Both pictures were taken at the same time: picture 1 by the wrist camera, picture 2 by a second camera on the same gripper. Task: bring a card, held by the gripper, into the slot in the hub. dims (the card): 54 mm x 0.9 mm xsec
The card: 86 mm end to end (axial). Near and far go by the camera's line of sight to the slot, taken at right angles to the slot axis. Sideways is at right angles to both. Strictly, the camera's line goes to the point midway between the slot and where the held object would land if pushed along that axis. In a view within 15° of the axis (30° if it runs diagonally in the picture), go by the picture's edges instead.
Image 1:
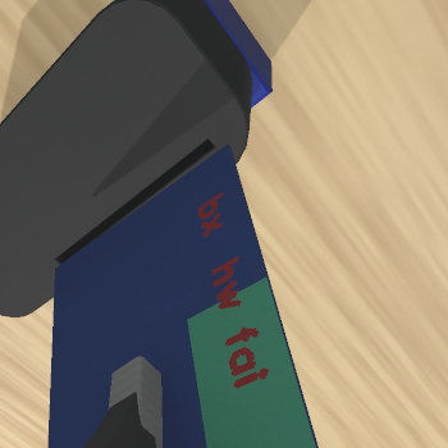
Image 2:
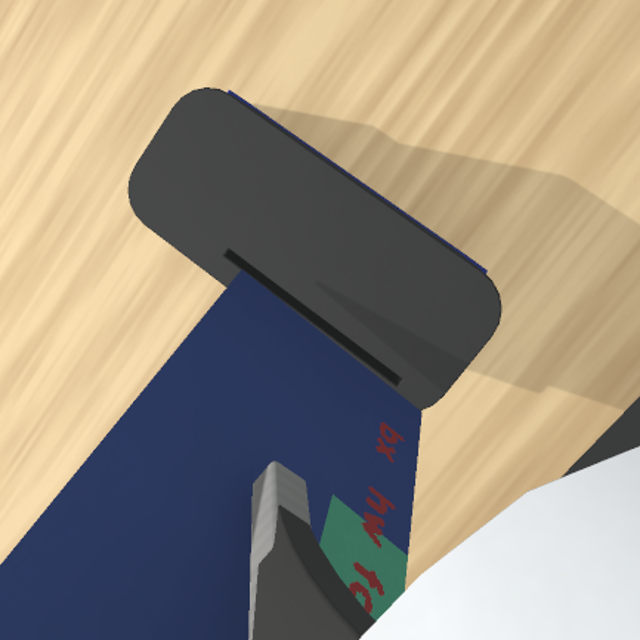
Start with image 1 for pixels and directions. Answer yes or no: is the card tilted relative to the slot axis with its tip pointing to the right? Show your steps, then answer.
Tip at [133, 213]
30 mm back along its center line: [142, 318]
If it were straight, that would be at [100, 292]
The difference has a component of 50.2 px to the right
At about 5.19 px/mm, that's 50.2 / 5.19 = 9.7 mm
Its rear end leans asin(9.7 / 30) = 19° that way, so its tip points to the left
Answer: No
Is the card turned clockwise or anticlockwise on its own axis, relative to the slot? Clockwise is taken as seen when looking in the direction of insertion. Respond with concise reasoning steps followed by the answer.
Across its tip, its midline runs from [60, 266] to [223, 148]
Matched to the slot, that would run from [63, 268] to [220, 145]
So it's rolled about 3° clockwise
Answer: Clockwise
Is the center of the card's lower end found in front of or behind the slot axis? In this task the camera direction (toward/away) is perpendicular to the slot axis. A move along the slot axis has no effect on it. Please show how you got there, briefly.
Image 1: tip at [133, 213], slot at [125, 209]
Image 2: tip at [329, 339], slot at [311, 315]
Let g be the gap along the axis, d the offset away from image 1's camera, and s the offset to the right in image 1
s ≈ 2.0 mm
In image 1 it looks 0.1 mm out along the axis: 0.52 g + 0.85 d - 0.01 s = 0.1
In image 2 it looks 5.9 mm across the axis (right is positive): -0.99 d + 0.12 s = 5.9
Solving: g = 9.6 mm, d = -5.7 mm
Answer: In front
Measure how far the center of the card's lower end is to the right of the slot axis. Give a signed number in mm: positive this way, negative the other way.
2.0
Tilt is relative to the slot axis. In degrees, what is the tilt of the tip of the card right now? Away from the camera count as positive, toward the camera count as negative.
-7°
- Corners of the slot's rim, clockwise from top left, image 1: [55, 259], [207, 139], [214, 147], [61, 264]
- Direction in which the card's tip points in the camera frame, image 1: [-0.09, -0.80, 0.59]
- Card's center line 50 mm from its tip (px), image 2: [256, 526]
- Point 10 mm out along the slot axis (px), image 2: [307, 327]
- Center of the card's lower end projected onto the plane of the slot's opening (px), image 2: [331, 328]
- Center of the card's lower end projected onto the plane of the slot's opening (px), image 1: [140, 194]
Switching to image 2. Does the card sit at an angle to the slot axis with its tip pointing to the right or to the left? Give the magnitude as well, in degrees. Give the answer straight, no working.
Right, 6 degrees
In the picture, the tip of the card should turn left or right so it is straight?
left
